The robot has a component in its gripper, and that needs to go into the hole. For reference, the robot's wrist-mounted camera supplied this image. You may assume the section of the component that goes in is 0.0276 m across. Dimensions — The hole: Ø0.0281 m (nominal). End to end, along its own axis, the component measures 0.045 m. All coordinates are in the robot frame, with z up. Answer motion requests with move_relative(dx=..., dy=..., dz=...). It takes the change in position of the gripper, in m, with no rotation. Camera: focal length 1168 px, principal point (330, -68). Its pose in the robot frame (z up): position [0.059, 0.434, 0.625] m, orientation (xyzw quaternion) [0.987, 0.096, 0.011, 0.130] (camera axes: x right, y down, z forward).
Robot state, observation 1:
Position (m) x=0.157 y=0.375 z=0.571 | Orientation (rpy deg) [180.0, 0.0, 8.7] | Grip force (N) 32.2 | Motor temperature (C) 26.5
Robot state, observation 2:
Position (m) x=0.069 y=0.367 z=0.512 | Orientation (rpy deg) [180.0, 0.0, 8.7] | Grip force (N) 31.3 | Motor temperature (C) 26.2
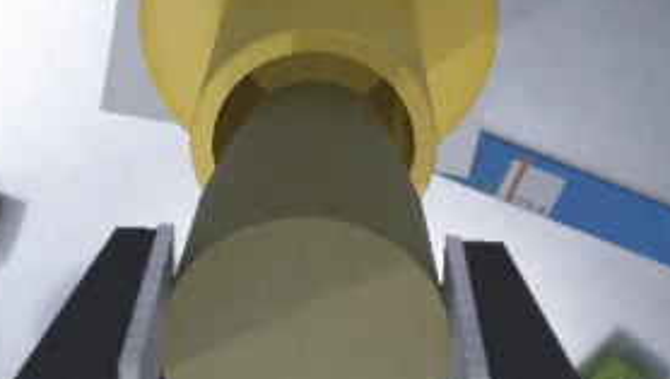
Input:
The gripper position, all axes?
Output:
x=0.069 y=0.367 z=0.512
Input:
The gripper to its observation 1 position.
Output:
move_relative(dx=0.088, dy=0.008, dz=0.059)
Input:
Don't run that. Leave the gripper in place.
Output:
move_relative(dx=0.000, dy=0.000, dz=0.000)
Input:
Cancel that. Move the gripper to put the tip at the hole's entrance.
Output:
move_relative(dx=0.000, dy=0.000, dz=-0.001)
